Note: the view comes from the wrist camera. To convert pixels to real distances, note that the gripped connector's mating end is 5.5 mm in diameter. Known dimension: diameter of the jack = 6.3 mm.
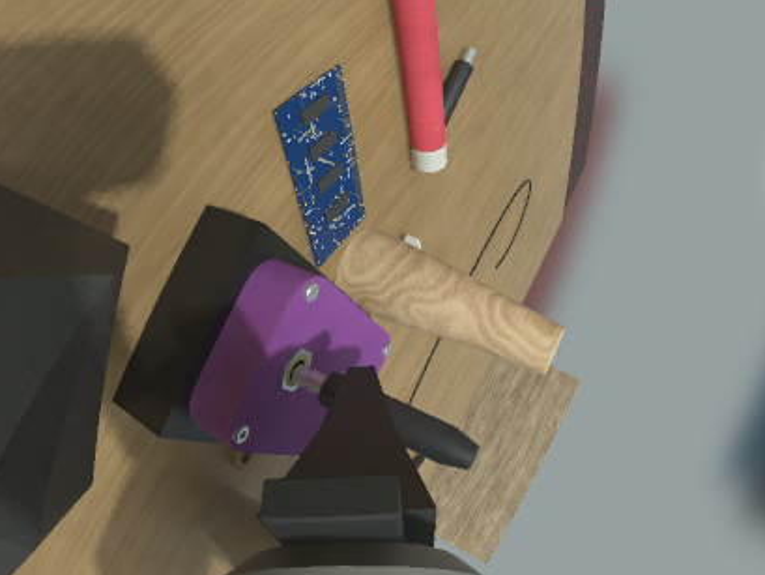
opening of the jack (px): (297,370)
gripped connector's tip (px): (295,372)
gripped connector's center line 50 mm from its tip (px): (467,454)
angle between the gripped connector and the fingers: 57°
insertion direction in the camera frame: [-0.82, -0.44, 0.37]
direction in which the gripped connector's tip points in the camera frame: [-0.83, -0.40, 0.39]
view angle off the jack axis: 62°
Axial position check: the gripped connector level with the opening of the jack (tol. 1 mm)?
yes
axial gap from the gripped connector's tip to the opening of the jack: 0.2 mm
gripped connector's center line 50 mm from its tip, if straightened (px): (464,462)
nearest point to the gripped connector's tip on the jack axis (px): (298,370)
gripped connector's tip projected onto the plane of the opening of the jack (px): (295,372)
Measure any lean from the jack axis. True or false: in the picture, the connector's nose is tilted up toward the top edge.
False
